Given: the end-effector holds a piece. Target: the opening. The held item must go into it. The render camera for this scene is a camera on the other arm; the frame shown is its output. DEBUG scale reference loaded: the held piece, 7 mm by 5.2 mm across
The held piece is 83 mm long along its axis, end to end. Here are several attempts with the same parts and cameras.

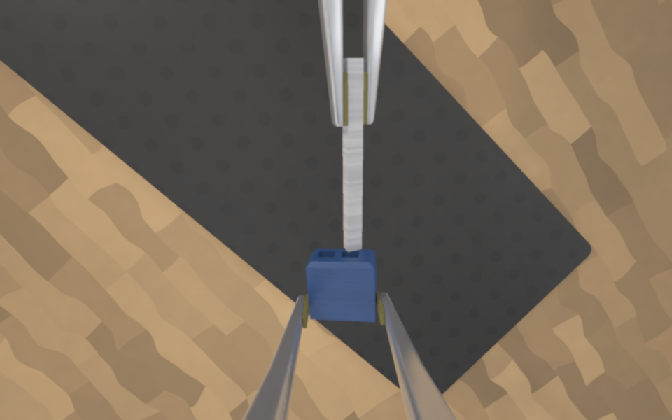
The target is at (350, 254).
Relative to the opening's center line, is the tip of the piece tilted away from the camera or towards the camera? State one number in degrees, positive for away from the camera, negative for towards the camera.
1
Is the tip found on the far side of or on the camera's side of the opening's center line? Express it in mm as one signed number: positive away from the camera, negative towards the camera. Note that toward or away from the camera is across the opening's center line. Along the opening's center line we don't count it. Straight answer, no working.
5.6
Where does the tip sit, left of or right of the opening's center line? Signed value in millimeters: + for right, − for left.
1.2
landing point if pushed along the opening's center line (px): (352, 249)
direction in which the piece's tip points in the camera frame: [0.02, 0.94, 0.35]

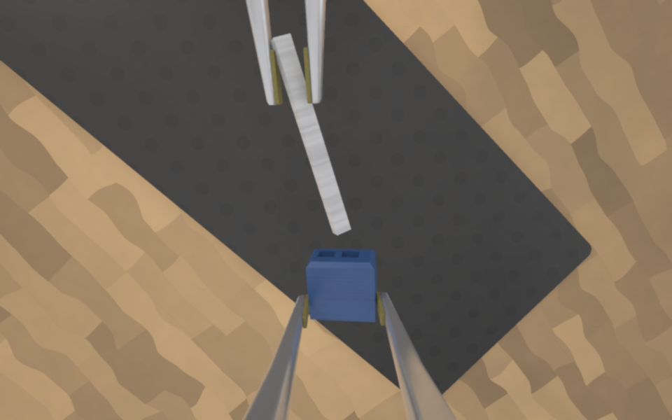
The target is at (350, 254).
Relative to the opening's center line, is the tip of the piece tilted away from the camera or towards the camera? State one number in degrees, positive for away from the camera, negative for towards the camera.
-2
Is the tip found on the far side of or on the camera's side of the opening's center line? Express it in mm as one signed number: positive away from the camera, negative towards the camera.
0.1
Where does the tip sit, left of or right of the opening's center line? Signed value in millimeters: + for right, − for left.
-3.3
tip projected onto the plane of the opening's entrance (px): (343, 254)
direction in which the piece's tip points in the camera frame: [0.29, 0.91, 0.28]

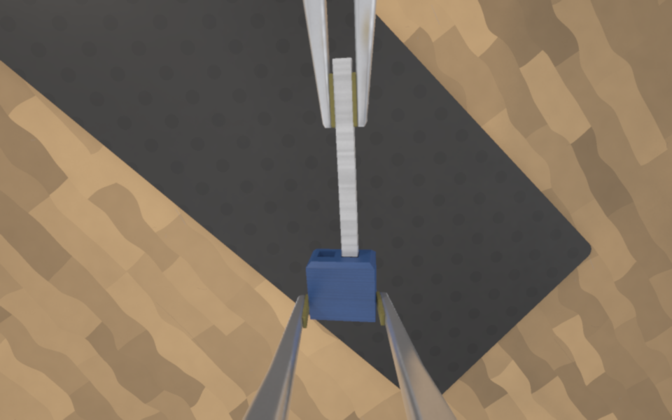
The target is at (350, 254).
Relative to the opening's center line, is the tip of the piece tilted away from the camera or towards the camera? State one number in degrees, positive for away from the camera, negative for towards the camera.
0
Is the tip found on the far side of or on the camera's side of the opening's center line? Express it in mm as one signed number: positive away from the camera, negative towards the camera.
0.0
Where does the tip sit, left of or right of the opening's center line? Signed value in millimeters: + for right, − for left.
0.0
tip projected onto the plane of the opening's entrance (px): (350, 254)
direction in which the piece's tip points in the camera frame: [0.05, 0.94, 0.33]

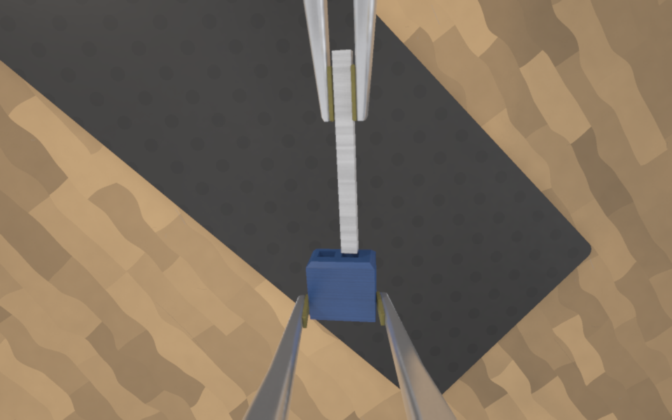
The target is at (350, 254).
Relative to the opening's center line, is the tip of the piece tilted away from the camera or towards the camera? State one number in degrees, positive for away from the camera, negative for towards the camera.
0
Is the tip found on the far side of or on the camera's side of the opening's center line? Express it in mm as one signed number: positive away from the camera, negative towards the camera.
-2.0
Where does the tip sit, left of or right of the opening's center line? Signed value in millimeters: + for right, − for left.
-0.1
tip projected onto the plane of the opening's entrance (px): (350, 256)
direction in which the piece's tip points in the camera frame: [0.05, 0.94, 0.33]
